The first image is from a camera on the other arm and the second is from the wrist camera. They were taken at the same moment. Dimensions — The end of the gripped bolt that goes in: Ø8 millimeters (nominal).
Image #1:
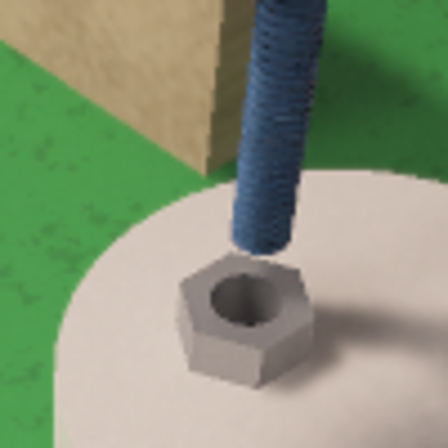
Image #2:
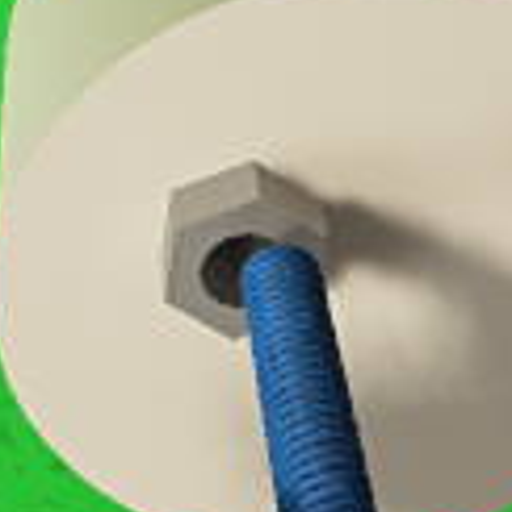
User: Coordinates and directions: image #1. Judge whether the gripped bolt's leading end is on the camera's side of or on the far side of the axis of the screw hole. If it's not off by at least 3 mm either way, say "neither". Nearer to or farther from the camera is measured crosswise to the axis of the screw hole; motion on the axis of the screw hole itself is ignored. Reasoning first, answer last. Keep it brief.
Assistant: Image #1: tip at (260, 236), screw hole at (247, 299)
Image #2: tip at (280, 274), screw hole at (246, 271)
Let g be the gap along the axis, d the offset away from image #1's camera, and s the offset to the right in image #1
s ≈ 0.6 mm
In image #1 it looks 8.0 mm out along the axis: 0.72 g + 0.69 d = 8.0
In image #2 it looks 0.8 mm out along the axis: 0.6 g - 0.66 d + 0.45 s = 0.8
Solving: g = 6.3 mm, d = 5.0 mm
Answer: far side

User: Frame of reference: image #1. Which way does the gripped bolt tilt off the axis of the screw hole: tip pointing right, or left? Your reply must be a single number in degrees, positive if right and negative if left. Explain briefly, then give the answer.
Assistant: Tip at (260, 236)
30 mm back along its center line: (287, 37)
If it were straight, that would be at (287, 37)
The difference has a component of 0.2 px right
At about 8.91 px/mm, that's 0.2 / 8.91 = 0.0 mm
Its rear end leans asin(0.0 / 30) = 0° that way
Answer: 0
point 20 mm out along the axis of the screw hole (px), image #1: (263, 177)
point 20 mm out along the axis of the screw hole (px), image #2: (266, 399)
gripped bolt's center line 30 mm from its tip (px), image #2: (323, 491)
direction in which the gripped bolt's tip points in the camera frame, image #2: [-0.08, -0.57, 0.82]
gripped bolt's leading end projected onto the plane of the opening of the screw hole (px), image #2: (273, 237)
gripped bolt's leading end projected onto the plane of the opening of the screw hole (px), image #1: (255, 274)

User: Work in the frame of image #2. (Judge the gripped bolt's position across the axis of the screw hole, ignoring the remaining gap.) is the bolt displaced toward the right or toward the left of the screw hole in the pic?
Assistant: toward the right
